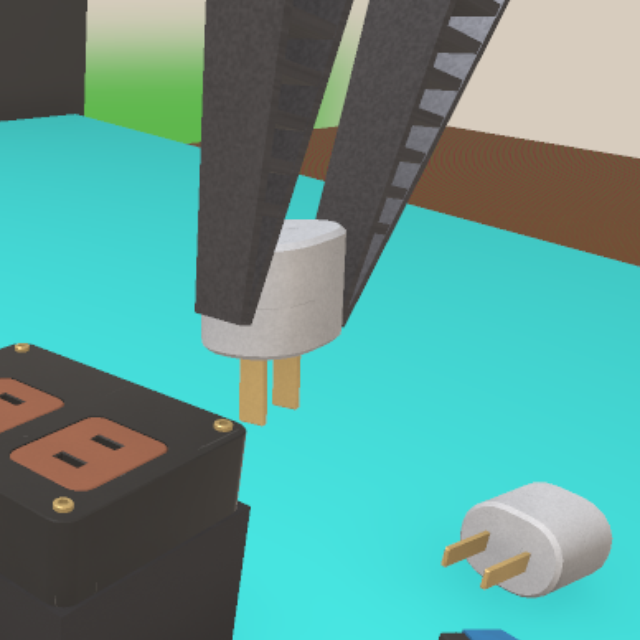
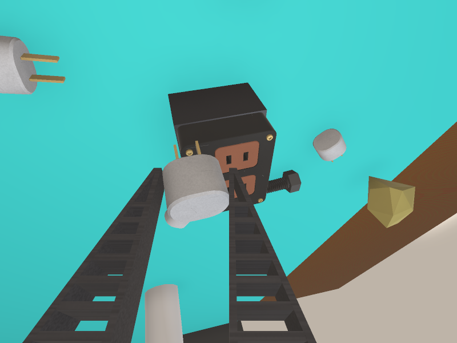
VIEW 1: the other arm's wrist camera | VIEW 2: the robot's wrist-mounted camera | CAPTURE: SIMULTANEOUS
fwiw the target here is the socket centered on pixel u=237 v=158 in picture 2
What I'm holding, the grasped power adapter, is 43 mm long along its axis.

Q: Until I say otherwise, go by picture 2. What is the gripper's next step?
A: Swing the grasped power adapter's back end 7 deg towards the camera, pivoting on its leading end. Shift the grasped power adapter 28.9 mm right and 31.3 mm away from the camera. Then guide it straight in.

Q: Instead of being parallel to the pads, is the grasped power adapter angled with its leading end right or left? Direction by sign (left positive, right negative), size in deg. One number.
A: 15

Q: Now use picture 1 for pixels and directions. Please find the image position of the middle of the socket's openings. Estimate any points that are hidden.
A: [88, 450]

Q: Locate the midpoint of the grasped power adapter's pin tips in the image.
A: [269, 415]

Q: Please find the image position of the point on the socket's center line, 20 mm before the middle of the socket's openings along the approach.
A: [91, 373]

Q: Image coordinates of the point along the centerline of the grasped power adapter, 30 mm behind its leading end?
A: [271, 289]

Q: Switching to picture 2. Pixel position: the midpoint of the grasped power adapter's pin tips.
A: [186, 145]

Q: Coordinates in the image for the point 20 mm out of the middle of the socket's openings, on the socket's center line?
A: [246, 178]

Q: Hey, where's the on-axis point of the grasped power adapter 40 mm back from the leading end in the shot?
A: [199, 204]

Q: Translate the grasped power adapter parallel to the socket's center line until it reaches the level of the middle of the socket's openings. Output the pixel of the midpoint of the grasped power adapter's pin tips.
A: [184, 138]

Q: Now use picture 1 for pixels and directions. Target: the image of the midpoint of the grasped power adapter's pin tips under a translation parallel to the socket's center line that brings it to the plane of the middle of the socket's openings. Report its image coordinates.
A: [265, 441]

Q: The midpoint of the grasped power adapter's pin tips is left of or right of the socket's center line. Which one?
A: right

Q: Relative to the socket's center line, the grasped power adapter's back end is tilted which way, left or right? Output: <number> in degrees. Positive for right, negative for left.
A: -6

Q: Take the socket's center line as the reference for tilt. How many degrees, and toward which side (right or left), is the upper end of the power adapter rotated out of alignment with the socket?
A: 6° to the left
